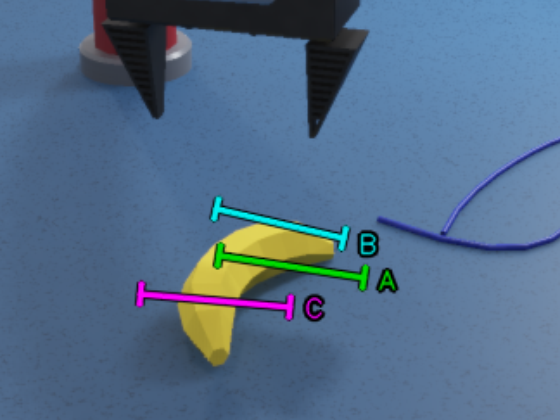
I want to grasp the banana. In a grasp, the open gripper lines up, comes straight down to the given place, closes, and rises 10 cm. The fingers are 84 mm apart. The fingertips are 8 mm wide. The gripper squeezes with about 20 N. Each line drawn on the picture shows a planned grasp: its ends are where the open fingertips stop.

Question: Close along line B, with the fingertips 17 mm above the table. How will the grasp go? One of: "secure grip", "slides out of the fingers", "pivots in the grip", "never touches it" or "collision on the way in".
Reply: slides out of the fingers
